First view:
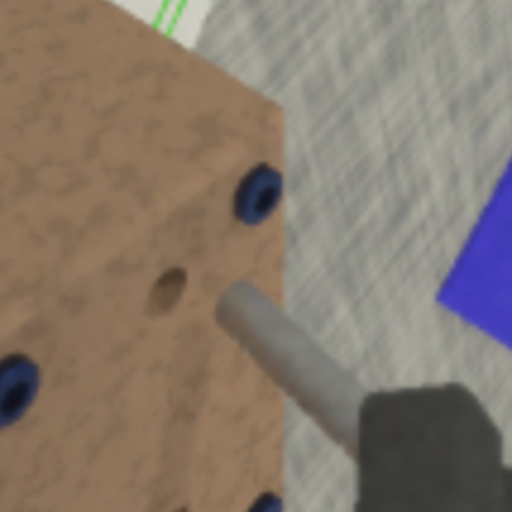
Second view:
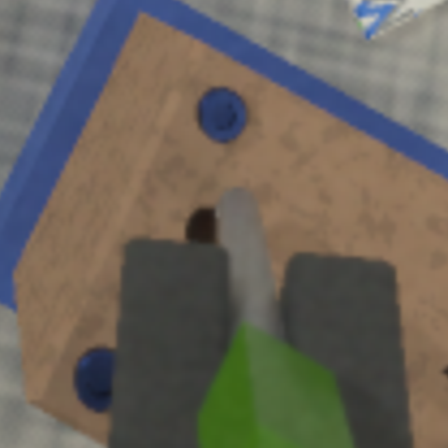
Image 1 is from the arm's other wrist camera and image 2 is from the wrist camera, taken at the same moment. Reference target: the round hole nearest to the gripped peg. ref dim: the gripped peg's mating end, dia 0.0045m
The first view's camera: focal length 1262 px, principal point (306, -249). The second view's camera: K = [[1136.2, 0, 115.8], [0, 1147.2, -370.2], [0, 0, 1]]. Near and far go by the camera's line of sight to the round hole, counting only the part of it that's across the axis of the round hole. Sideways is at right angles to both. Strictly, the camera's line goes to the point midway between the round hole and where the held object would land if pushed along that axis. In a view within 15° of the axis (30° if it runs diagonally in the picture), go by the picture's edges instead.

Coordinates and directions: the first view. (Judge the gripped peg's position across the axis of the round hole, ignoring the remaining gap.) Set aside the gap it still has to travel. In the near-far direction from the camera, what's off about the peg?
It's too far from the camera.
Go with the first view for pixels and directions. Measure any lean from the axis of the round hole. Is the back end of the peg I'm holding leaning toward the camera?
Yes.
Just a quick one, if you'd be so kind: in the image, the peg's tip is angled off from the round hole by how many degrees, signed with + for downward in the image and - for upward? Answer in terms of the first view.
-5°
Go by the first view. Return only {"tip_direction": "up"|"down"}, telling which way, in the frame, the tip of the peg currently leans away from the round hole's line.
{"tip_direction": "up"}
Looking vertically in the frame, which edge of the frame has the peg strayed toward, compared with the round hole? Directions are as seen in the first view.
The top edge
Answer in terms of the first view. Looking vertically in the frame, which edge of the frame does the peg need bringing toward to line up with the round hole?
The bottom edge
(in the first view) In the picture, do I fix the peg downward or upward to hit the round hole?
Fix it downward in the picture.
